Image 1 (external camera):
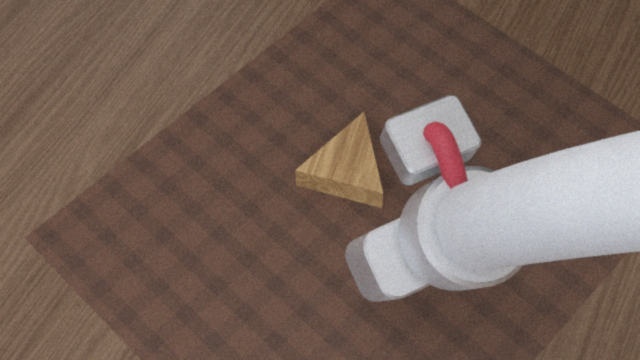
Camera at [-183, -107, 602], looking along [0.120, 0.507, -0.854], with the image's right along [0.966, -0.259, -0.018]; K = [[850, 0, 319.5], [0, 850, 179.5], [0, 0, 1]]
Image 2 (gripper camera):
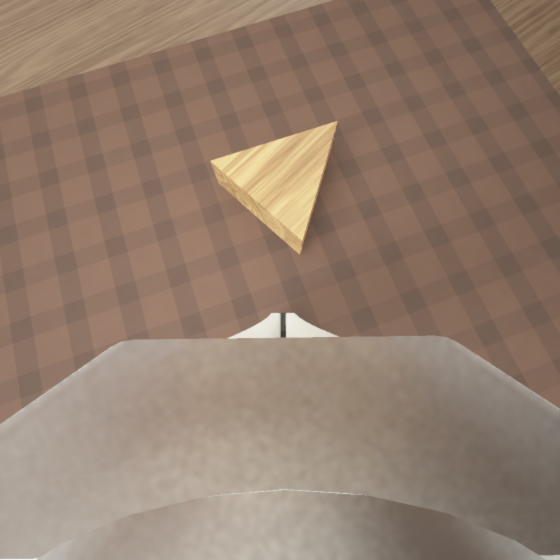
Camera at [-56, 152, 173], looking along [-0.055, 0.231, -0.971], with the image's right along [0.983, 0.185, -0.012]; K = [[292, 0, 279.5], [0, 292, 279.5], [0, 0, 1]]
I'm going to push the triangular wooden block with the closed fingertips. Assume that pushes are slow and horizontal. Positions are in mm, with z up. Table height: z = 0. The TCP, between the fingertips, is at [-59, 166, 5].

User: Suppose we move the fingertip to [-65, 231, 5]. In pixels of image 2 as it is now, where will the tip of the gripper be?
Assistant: [292, 218]

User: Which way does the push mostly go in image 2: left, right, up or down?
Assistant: up

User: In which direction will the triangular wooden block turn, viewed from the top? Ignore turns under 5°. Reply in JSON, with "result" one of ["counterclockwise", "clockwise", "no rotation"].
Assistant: {"result": "counterclockwise"}

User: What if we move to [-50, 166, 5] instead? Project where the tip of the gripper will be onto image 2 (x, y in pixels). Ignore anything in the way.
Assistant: [299, 326]

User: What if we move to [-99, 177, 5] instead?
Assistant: [219, 292]

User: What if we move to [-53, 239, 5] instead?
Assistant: [313, 210]

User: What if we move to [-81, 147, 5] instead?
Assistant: [237, 350]
